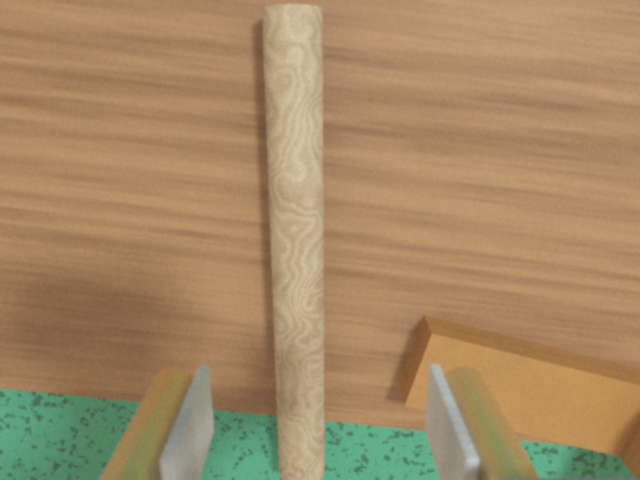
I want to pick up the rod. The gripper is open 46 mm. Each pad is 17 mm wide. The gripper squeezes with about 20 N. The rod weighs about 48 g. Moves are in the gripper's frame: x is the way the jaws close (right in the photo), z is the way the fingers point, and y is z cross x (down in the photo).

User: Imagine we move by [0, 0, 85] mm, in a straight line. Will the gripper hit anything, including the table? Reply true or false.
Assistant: false
